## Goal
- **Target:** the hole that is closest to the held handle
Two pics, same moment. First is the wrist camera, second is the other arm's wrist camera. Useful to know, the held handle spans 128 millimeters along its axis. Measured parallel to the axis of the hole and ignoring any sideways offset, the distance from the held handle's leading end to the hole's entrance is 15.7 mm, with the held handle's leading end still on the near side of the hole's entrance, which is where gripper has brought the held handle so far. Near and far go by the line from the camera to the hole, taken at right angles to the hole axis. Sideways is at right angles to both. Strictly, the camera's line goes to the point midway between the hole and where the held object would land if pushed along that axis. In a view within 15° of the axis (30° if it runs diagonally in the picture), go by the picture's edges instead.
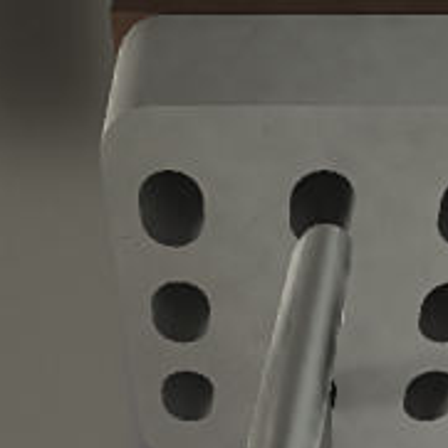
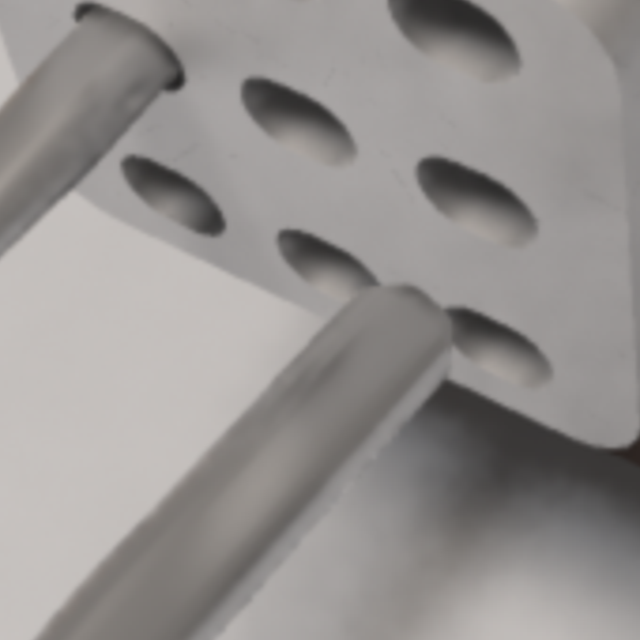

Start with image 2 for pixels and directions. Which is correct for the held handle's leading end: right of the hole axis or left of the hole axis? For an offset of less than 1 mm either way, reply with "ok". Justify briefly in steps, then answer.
Leading end at (422, 311), hole at (476, 203)
Gap along the axis ≈ 15.7 mm
Pushed straight in, it lands at (497, 210)
Its miss has a component of 20.9 px right
Scale that way ≈ 8.65 px/mm
Offset = 20.9 / 8.65 = 2.4 mm
So: right

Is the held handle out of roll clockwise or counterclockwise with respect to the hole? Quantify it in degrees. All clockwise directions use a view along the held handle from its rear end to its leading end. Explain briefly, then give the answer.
Across its leading end, its midline runs from (395, 287) to (450, 334)
Matched to the hole, that would run from (392, 296) to (453, 326)
So it's rolled about 25° clockwise
So: 25° clockwise

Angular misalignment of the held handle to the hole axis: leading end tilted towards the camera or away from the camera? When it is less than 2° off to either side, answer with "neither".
away

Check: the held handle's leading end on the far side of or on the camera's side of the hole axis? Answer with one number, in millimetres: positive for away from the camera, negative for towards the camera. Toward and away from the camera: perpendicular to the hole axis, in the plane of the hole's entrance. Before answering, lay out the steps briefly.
Image 2: leading end at (422, 311), hole at (476, 203)
Image 1: leading end at (324, 243), hole at (321, 210)
Let g be the gap along the axis, d the offset away from image 2's camera, and s the offset to the right in image 2
s ≈ 2.4 mm
In image 2 it looks 13.2 mm out along the axis: 0.88 g + 0.47 d = 13.2
In image 1 it looks 0.0 mm across the axis (right is positive): 0.84 d + 0.54 s = 0.0
Solving: g = 15.8 mm, d = -1.5 mm
So: -1.5
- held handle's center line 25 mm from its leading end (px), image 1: (306, 329)
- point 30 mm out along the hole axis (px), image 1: (328, 302)
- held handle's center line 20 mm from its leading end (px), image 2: (315, 429)
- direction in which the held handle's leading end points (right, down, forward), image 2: [0.49, -0.54, 0.69]
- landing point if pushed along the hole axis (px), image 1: (321, 196)

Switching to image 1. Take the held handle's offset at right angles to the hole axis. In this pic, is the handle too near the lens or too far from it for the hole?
Too near

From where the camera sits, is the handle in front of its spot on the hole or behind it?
in front
